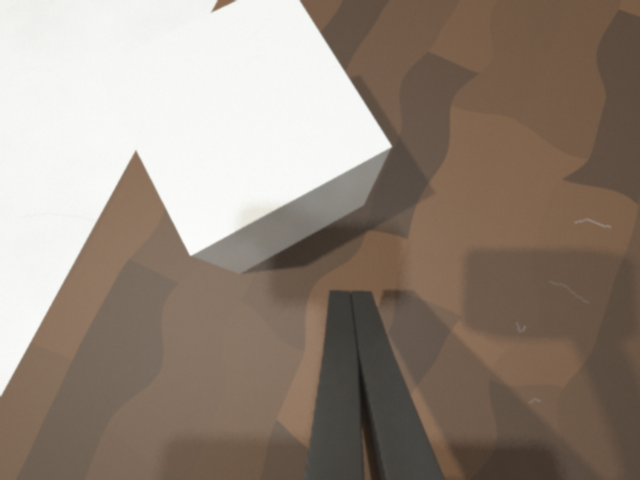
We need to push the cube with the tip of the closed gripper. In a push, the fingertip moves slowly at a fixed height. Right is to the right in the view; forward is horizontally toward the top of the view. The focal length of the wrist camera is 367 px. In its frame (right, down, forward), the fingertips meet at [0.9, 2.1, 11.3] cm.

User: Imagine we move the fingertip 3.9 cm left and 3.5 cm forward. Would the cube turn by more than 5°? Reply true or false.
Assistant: true
